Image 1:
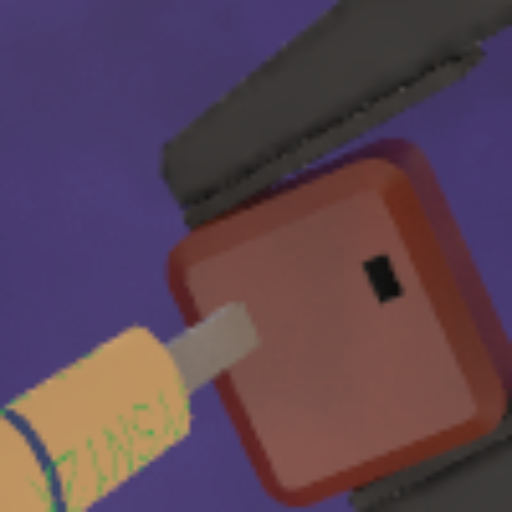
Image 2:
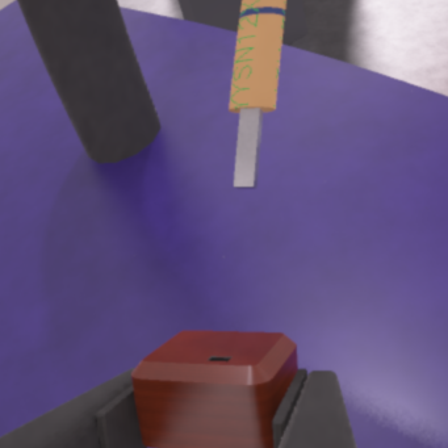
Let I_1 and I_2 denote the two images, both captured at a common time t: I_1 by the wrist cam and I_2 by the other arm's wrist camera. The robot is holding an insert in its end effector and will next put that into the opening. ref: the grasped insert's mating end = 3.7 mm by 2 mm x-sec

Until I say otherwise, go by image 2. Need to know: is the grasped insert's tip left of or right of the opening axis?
Right

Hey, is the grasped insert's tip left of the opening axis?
No

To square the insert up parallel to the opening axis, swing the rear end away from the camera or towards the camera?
Towards

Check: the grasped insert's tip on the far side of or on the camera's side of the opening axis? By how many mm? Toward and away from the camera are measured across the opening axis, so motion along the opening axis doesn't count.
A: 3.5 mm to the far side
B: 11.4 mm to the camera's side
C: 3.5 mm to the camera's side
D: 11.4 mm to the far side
A

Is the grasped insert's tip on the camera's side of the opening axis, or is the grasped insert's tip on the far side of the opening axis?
Far side

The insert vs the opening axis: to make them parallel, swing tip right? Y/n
Yes

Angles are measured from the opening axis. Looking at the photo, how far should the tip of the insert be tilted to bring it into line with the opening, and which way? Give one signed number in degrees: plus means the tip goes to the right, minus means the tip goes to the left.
7°

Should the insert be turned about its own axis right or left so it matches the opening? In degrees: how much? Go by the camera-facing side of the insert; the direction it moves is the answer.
Unclear from this view: somewhere between 13 deg left and 17 deg right. I'd look again from closer, or from another side.
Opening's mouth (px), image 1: x=382, y=279
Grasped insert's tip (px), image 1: x=241, y=325
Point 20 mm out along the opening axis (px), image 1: x=351, y=327
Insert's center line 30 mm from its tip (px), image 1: x=55, y=451
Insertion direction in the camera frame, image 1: [0.16, -0.25, 0.95]
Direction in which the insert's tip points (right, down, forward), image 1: [0.40, -0.31, 0.86]
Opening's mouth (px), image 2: x=219, y=358
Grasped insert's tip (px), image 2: x=245, y=187
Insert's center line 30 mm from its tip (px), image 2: x=259, y=34
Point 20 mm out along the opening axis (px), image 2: x=210, y=249
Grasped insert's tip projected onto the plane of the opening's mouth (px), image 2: x=254, y=349
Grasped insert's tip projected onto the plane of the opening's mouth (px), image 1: x=304, y=253

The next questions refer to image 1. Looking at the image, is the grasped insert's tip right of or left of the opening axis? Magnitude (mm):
Left, 7.2 mm

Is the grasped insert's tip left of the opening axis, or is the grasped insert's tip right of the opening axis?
Left
